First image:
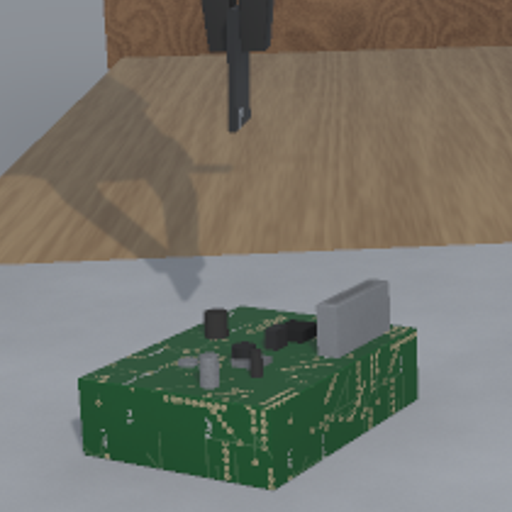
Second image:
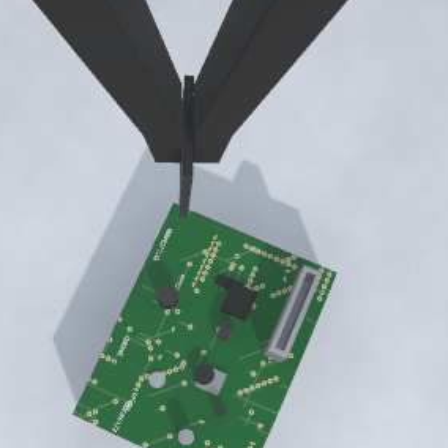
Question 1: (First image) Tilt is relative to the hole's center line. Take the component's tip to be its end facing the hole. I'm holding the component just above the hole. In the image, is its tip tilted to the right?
No
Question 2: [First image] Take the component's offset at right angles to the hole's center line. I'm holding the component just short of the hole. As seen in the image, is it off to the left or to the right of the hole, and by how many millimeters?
To the left, 28.5 mm
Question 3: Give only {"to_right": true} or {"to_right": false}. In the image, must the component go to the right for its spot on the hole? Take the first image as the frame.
{"to_right": true}
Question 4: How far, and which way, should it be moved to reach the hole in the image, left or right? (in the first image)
28.5 mm right
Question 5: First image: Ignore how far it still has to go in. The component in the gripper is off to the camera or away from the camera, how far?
Away from the camera, 34.4 mm.
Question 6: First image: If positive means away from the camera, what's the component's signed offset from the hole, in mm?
+34.4 mm
